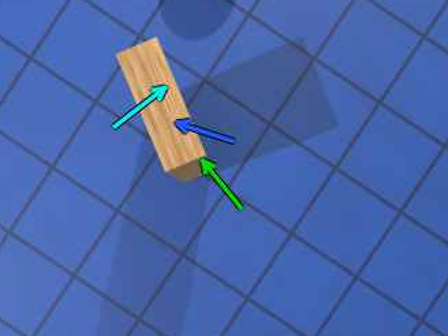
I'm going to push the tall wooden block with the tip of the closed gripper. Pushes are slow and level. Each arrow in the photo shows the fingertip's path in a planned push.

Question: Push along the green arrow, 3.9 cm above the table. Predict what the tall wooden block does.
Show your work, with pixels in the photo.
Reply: The push goes from (240, 207) to (202, 161).
In the photo, it goes mostly up.
The center of mass is at (173, 124). Projected to the push's height, it's at (175, 128).
The push's line passes through the center of mass.
Pushing up, through the center of mass, slides it with almost no turn.
Answer: It slides along with almost no turn.
